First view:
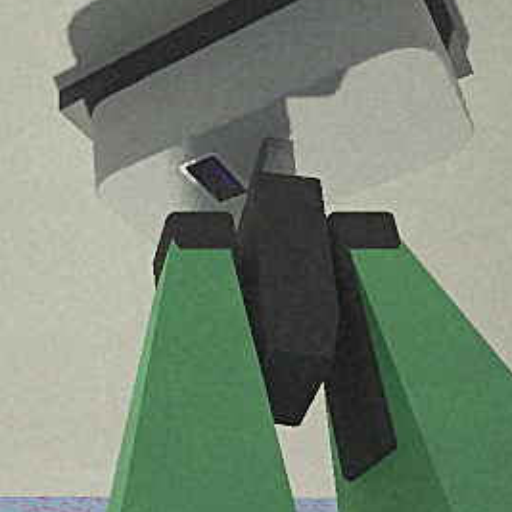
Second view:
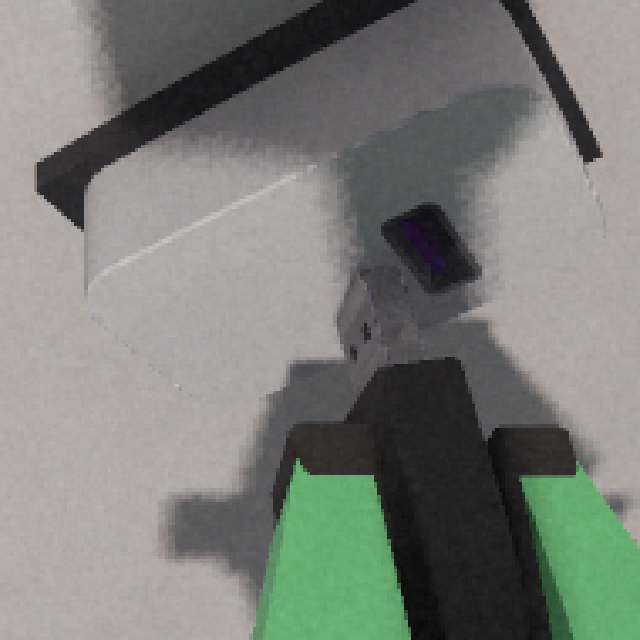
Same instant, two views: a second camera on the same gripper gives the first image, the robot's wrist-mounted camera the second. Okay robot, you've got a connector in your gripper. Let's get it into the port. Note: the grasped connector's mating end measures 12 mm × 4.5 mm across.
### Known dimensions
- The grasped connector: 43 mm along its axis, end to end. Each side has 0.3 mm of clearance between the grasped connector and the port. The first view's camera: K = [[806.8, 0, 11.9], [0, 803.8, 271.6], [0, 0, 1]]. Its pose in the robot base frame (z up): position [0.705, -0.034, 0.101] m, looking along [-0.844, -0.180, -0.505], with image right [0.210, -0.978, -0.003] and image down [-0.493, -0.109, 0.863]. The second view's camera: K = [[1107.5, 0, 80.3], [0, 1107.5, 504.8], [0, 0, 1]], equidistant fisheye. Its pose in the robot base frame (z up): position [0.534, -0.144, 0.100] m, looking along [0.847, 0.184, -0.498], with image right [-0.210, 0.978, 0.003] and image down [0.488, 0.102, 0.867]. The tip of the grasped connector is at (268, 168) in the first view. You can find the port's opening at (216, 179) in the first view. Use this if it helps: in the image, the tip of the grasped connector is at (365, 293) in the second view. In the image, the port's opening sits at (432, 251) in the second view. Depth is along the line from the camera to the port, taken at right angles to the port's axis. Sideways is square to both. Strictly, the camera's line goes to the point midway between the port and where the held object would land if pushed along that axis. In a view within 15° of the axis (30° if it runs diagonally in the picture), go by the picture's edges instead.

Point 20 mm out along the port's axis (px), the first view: (233, 285)
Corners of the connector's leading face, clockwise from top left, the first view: (263, 135), (293, 139), (273, 198), (245, 194)
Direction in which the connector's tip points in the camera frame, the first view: [0.17, -0.72, 0.68]
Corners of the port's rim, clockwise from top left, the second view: (386, 227), (430, 207), (476, 273), (434, 291)
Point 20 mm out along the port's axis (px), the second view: (470, 403)
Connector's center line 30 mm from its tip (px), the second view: (438, 558)
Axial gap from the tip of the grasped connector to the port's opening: 0.17 cm
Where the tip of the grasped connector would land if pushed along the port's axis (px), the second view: (362, 281)
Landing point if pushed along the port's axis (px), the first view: (266, 159)

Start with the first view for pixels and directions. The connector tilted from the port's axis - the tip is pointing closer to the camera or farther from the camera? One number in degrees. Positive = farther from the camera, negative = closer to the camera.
15

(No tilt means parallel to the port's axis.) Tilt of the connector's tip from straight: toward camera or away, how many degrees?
Away, 15°

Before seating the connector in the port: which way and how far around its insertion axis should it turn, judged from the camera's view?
counterclockwise 39°

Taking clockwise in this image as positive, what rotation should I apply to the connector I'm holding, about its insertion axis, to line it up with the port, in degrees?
-39°

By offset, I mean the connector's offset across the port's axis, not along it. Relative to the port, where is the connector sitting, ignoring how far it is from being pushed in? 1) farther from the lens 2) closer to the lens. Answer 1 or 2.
2

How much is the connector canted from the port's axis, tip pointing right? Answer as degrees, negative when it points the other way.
5

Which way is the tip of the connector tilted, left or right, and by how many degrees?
Right, 5 degrees

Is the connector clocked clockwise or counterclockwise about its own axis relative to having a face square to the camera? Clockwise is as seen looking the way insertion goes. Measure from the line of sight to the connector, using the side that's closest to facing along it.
Clockwise
